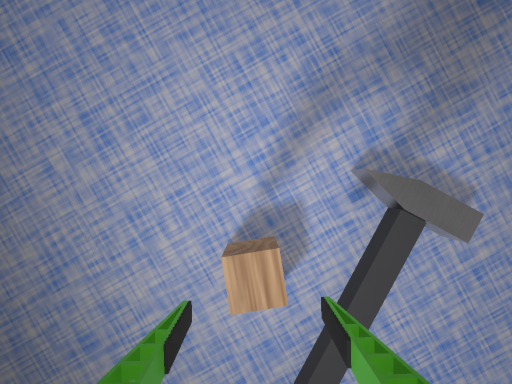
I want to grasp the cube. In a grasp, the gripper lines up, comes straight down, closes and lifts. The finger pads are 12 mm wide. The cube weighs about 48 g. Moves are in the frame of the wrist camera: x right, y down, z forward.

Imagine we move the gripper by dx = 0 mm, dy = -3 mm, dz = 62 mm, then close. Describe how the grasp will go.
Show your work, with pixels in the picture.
Open fingertips: (211, 270) and (300, 268)
Their height above the table: 19 mm
Way in: clear.
The fingers overlap it by 24 mm from their tips.
Width at the pads: 44 mm
Once gripped, the pads press on it about 5° from head-on.
Weight: about 48 g
Center of mass: (254, 271), 1 mm horizontally from the middle of where it's gripped
The pads can hold that.
Answer: It's held firmly, and lifts cleanly.
